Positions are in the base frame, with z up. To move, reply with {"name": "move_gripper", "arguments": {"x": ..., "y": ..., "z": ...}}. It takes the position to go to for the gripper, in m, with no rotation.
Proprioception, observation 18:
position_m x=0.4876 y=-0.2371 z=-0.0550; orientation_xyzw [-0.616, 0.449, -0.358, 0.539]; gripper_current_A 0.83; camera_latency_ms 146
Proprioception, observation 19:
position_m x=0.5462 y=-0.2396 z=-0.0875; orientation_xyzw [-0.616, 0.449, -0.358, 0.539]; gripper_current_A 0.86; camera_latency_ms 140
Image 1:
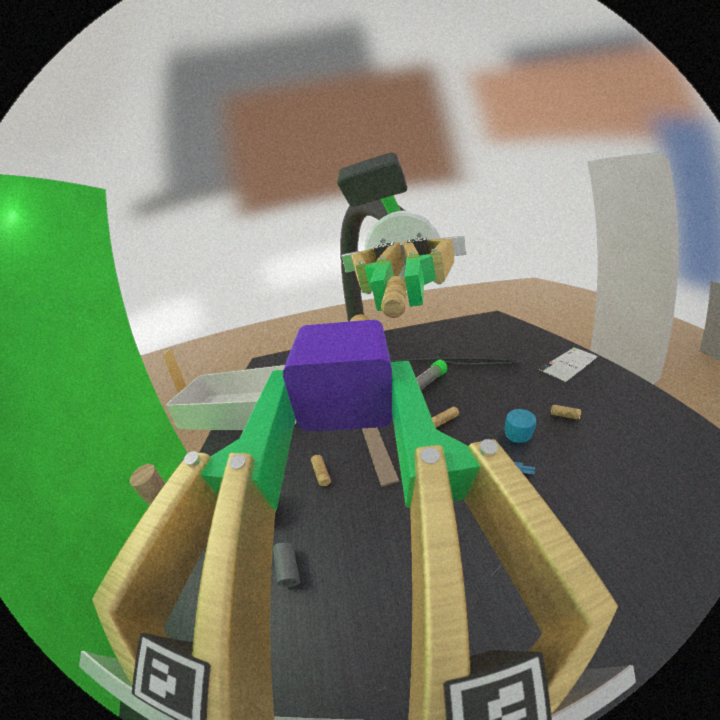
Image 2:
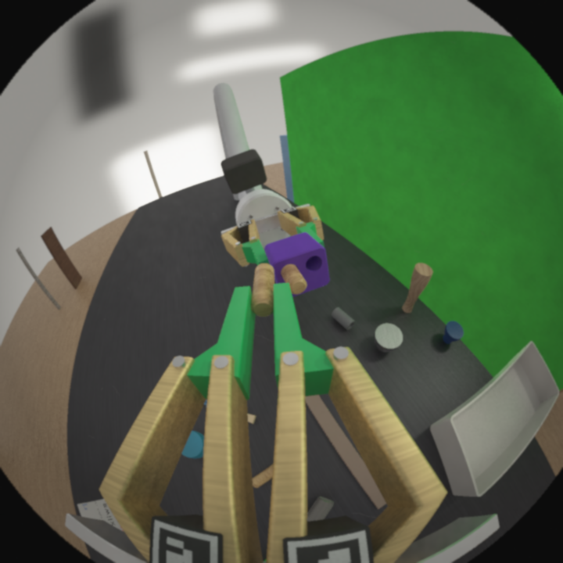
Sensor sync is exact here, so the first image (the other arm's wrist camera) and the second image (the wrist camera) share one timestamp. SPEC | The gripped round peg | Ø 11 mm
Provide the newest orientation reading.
[-0.616, 0.449, -0.358, 0.539]
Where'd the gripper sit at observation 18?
x=0.4876 y=-0.2371 z=-0.0550
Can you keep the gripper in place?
{"name": "move_gripper", "arguments": {"x": 0.5462, "y": -0.2396, "z": -0.0875}}
